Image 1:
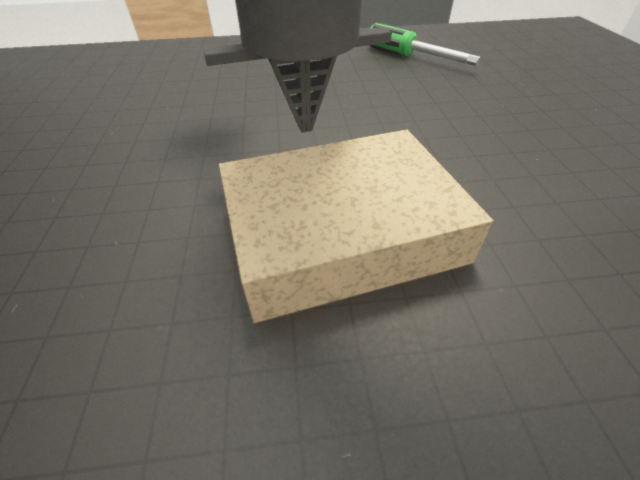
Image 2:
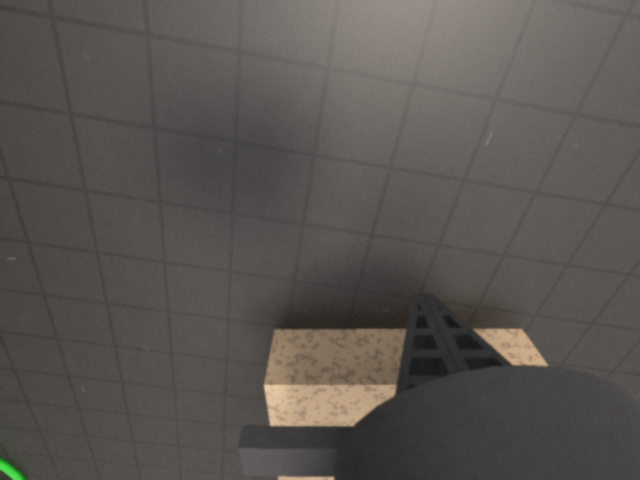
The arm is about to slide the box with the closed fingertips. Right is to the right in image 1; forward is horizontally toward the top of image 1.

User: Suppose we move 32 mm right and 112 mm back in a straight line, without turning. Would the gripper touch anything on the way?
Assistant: Yes
